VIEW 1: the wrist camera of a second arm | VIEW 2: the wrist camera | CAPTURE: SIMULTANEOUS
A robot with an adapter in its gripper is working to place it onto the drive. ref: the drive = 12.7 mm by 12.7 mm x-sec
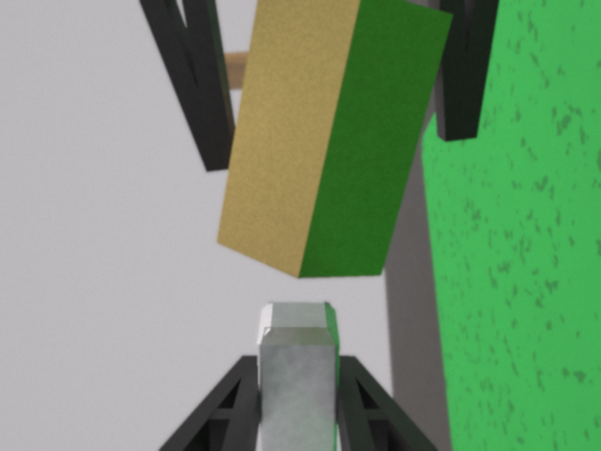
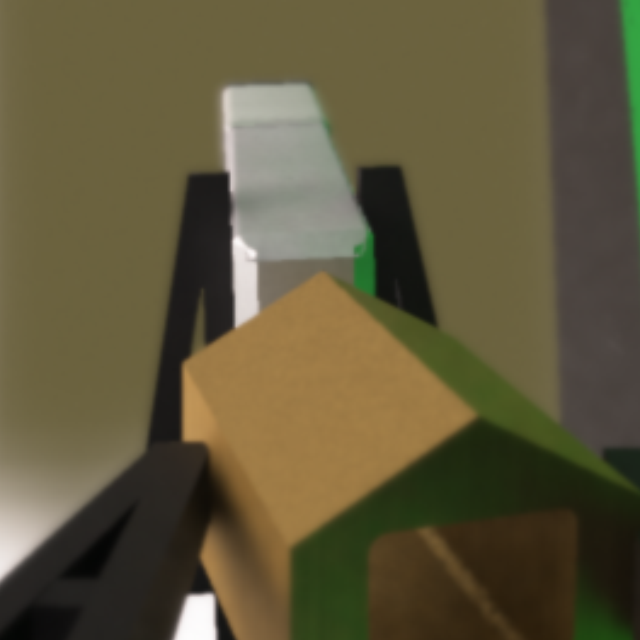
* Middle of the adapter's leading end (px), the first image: (300, 244)
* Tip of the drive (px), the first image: (298, 314)
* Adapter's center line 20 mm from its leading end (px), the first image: (330, 105)
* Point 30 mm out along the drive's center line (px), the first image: (298, 127)
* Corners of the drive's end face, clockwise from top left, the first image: (268, 299), (329, 300), (332, 330), (264, 329)
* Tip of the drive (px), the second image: (306, 305)
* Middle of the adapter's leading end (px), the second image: (321, 425)
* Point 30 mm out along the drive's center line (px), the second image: (332, 431)
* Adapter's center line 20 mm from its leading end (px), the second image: (400, 529)
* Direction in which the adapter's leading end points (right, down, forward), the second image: [-0.32, -0.15, 0.94]
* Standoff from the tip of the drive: 14.2 mm
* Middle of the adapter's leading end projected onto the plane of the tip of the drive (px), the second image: (310, 367)
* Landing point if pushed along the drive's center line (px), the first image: (299, 331)
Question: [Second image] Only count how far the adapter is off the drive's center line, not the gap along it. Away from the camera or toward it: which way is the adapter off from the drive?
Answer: away
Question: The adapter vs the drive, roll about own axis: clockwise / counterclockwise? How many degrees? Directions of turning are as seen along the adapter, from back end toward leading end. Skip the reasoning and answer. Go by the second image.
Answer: 2 degrees clockwise
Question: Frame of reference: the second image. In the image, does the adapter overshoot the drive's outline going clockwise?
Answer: Yes.
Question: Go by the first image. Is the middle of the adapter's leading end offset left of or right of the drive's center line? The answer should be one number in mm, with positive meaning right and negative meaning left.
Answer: 0.2
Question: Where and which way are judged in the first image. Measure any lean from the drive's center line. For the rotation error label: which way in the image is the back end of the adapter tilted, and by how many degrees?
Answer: Right, 12°
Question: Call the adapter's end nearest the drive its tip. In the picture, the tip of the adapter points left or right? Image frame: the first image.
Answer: left
